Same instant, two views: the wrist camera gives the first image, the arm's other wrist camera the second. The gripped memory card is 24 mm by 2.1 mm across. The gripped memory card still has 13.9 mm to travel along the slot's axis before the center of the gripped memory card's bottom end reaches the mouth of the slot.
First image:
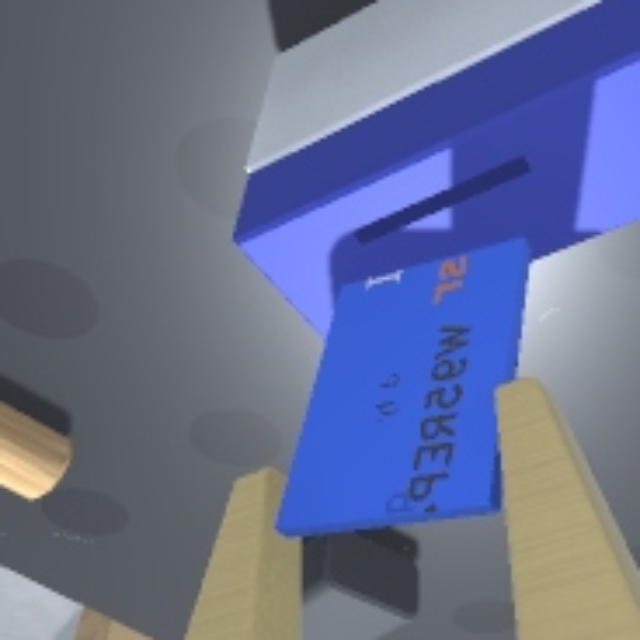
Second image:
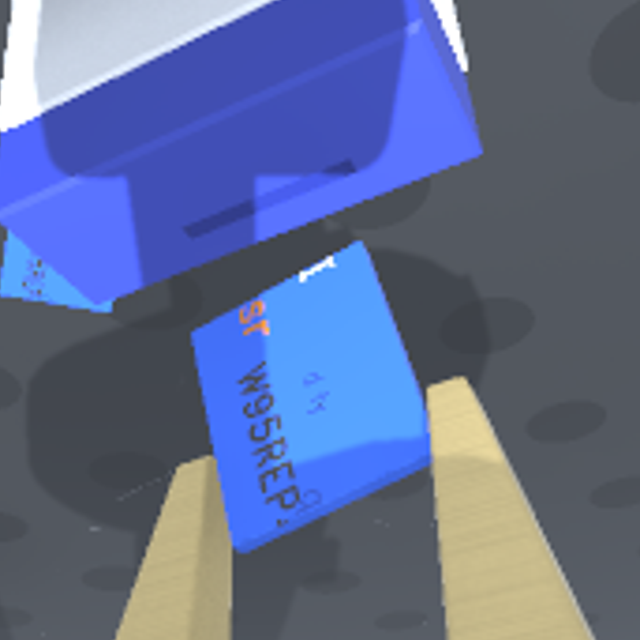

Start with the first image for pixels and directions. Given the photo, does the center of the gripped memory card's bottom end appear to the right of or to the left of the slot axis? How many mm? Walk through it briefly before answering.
Leading end at (432, 267), slot at (439, 202)
Gap along the axis ≈ 13.9 mm
Pushed straight in, it lands at (434, 194)
Its miss has a component of 5.2 px to the left
Scale that way ≈ 8.03 px/mm
Offset = 5.2 / 8.03 = 0.6 mm
So: 0.6 mm left
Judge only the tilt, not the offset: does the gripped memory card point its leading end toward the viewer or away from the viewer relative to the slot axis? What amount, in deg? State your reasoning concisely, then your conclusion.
Leading end at (432, 267)
30 mm back along its center line: (384, 503)
If it were straight, that would be at (426, 482)
The difference has a component of 27.0 px away from the viewer
At about 6.22 px/mm, that's 27.0 / 6.22 = 4.3 mm
Its rear end leans asin(4.3 / 30) = 8° that way, so its leading end points toward the viewer
So: 8° toward
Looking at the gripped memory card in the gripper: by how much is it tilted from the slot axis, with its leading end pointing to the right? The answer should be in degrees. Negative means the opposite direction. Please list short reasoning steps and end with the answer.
Leading end at (432, 267)
30 mm back along its center line: (384, 503)
If it were straight, that would be at (426, 482)
The difference has a component of 43.3 px to the left
At about 10.8 px/mm, that's 43.3 / 10.8 = 4.0 mm
Its rear end leans asin(4.0 / 30) = 8° that way, so its leading end points to the right
So: 8
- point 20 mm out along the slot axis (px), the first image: (437, 311)
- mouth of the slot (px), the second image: (267, 200)
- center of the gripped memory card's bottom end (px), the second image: (277, 291)
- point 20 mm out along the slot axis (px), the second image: (275, 325)
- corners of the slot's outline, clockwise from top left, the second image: (181, 228), (349, 158), (357, 172), (191, 239)
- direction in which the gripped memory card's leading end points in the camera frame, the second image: [-0.22, -0.76, 0.61]
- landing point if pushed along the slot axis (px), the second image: (271, 207)
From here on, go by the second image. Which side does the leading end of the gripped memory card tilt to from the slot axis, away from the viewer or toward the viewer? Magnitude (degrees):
8° away
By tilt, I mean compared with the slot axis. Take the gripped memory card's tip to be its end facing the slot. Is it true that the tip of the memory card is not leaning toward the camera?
Yes
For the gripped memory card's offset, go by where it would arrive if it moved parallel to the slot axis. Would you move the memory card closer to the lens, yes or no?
Yes
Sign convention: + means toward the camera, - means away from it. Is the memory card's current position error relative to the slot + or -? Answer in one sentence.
The error is -.
